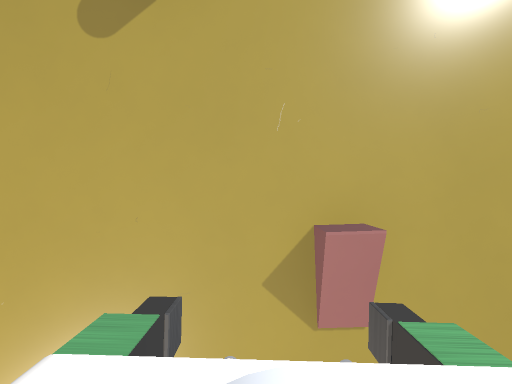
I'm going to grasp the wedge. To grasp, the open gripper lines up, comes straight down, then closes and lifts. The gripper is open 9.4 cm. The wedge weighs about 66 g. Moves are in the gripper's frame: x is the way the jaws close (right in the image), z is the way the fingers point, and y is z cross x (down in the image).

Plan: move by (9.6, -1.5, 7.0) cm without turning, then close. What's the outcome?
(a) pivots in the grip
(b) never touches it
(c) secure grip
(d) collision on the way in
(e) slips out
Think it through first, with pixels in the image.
Open fingertips: (337, 263) and (466, 266)
Their height above the table: 1.7 cm
Way in: a finger hits the wedge at (341, 252).
Answer: d
